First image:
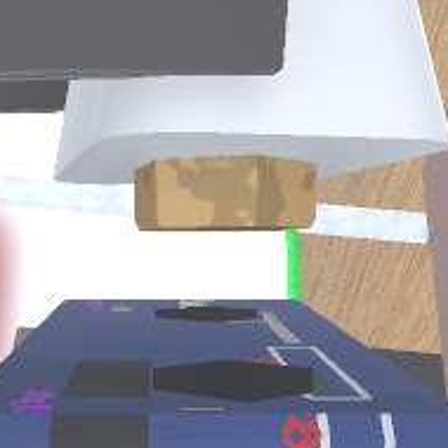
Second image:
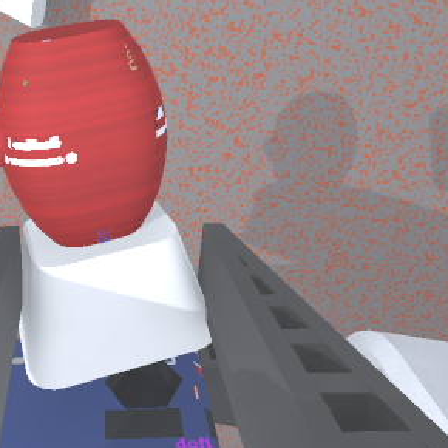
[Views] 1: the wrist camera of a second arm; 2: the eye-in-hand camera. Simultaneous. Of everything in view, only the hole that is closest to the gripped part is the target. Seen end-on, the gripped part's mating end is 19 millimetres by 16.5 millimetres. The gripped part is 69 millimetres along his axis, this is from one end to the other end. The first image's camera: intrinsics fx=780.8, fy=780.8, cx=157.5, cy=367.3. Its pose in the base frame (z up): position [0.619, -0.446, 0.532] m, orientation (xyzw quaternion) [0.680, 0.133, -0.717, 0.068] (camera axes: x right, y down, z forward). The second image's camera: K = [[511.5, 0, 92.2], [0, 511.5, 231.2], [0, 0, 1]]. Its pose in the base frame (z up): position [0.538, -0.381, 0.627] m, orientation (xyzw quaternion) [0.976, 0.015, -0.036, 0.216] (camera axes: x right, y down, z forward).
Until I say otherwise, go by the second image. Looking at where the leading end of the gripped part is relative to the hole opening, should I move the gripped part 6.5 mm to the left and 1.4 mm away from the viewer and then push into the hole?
No. That move goes the wrong way. Tilt the gripped part's tail end 3.8° to the right, pivoting on its leading end. Roll it 14.4° clockwise, as seen from its tail end. Move the gripped part 6.5 mm to the right and 1.4 mm away from the viewer. Then slide it straight in.
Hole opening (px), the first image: [238, 378]
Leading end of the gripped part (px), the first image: [222, 229]
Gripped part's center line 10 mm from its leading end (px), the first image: [222, 130]
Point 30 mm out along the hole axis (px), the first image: [244, 58]
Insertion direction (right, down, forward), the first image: [0.00, 0.98, 0.20]
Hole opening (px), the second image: [143, 380]
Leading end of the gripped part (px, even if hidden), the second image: [114, 341]
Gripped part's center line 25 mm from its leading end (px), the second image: [100, 251]
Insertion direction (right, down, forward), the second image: [0.07, 0.87, 0.49]
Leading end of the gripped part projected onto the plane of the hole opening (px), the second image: [117, 385]
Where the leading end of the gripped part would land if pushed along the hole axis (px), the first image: [220, 365]
